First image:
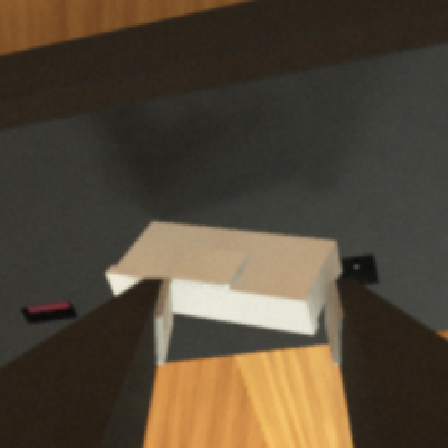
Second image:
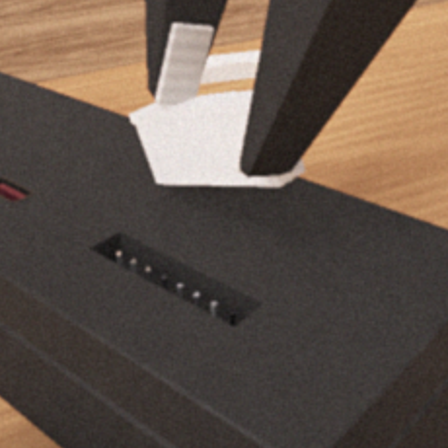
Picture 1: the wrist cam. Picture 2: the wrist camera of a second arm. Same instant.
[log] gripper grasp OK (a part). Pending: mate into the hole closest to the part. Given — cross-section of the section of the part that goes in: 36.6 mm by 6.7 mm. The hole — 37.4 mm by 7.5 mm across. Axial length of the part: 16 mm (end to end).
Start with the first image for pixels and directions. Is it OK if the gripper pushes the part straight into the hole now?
Not yet. Tilt the part's tail end 17 degrees right and 8 degrees towards the camera, pivoting on its leading end. Turn it 3 degrees counterclockwise, as seen from its tail end. Shift the part 0.9 cm right and 1.6 cm away from the camera. Then slide it straight in.
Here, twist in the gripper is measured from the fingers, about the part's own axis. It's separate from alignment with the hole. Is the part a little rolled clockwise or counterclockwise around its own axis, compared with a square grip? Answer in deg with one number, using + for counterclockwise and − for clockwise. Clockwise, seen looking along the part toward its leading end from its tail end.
14
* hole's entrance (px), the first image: (284, 281)
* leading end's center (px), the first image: (244, 244)
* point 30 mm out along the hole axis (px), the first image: (269, 389)
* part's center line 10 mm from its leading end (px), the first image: (219, 280)
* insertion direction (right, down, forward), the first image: [0.10, -0.64, 0.76]
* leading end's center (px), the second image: (225, 178)
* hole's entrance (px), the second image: (171, 274)
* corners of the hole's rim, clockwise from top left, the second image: (89, 248), (119, 231), (264, 303), (234, 327)
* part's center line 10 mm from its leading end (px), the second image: (209, 130)
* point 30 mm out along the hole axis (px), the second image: (153, 121)
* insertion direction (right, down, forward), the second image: [0.04, 0.89, 0.45]
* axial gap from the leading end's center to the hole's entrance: 1.1 cm
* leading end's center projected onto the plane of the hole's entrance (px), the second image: (229, 227)
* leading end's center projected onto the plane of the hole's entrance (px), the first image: (251, 209)
